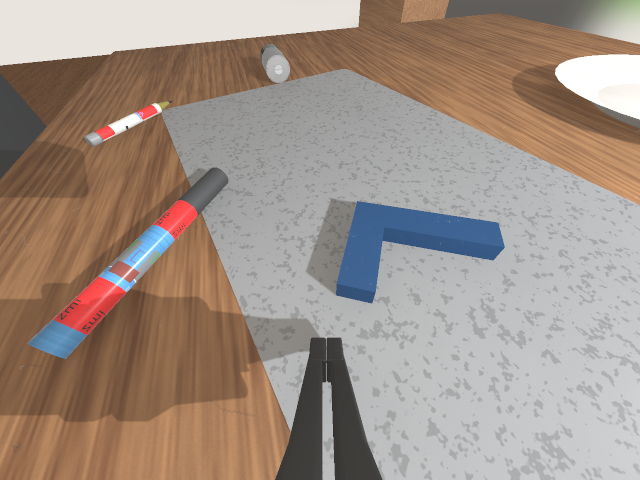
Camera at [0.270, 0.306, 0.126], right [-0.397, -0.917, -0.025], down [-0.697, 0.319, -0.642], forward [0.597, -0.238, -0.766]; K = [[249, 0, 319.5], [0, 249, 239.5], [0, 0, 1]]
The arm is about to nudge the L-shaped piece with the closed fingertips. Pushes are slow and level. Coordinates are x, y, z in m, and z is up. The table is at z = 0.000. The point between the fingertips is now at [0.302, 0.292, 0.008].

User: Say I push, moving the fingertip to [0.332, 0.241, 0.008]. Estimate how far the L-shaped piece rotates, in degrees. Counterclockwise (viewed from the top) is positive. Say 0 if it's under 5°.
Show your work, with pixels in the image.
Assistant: The push goes from [326, 347] to [385, 259].
In the image, it goes mostly up.
The center of mass is at [402, 238].
The push's line passes through the center of mass.
Pushing up, through the center of mass, slides it with almost no turn.
Answer: 0

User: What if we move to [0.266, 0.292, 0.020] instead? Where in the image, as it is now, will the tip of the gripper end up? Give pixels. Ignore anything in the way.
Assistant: [370, 438]
